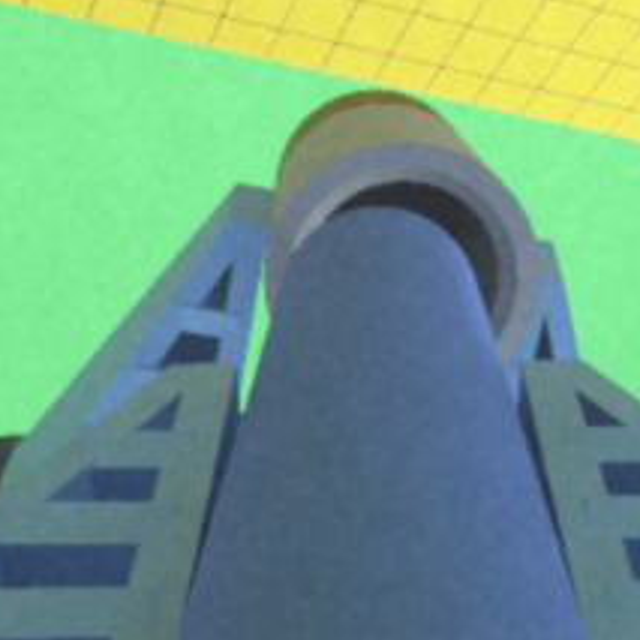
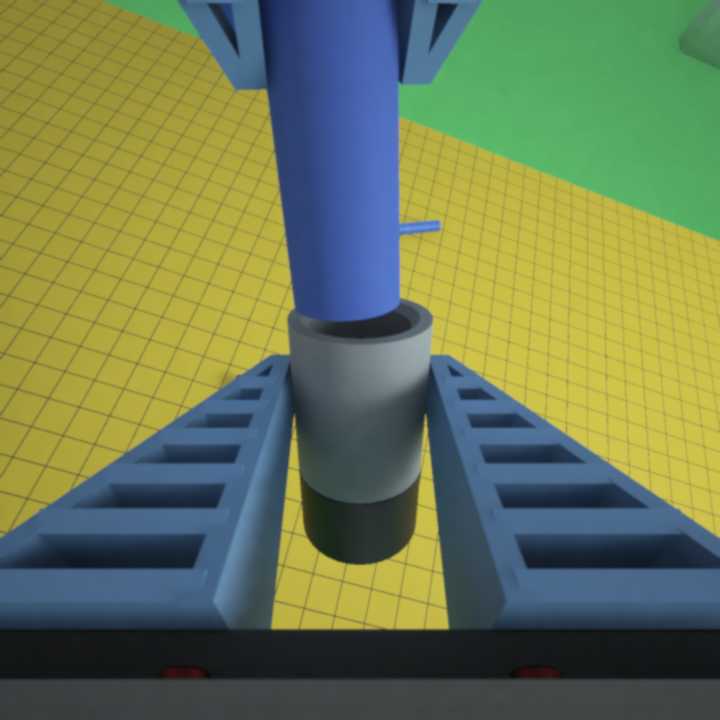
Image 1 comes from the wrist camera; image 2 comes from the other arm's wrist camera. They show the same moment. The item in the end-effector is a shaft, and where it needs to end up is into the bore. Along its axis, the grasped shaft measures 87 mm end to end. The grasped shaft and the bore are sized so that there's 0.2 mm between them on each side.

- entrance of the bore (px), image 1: (403, 281)
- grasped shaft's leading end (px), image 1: (378, 305)
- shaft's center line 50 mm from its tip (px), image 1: (380, 513)
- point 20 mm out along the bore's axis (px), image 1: (420, 336)
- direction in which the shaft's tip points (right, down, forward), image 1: [-0.01, -0.30, 0.95]
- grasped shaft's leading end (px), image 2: (347, 301)
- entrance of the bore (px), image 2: (360, 315)
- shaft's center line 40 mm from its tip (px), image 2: (330, 45)
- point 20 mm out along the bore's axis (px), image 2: (360, 209)
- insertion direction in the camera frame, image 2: [0.00, 0.90, 0.44]
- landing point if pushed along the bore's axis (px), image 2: (347, 318)
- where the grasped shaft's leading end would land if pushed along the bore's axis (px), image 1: (376, 296)
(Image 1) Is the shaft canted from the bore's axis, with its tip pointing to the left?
no
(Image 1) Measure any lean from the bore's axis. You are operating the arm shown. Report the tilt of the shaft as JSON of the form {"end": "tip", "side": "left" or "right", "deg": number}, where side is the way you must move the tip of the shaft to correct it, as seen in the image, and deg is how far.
{"end": "tip", "side": "left", "deg": 3}
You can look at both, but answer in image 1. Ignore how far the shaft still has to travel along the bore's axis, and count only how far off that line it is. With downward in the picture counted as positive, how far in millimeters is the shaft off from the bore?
+2 mm
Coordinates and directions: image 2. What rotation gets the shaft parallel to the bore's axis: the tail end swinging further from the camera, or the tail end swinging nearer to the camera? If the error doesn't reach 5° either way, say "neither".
neither
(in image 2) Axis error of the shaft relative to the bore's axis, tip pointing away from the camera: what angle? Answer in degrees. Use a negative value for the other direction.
1
